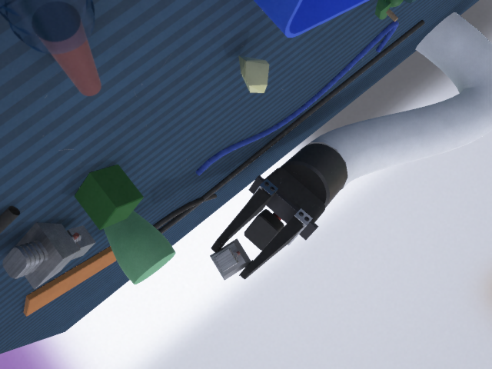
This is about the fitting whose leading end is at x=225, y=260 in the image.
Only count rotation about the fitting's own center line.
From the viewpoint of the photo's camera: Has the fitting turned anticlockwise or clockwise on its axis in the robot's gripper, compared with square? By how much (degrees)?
16 degrees clockwise
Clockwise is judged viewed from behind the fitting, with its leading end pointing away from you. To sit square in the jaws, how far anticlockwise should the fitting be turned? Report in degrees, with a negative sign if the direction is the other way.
-16
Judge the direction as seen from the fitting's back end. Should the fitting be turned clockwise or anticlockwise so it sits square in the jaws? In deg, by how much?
16 degrees clockwise
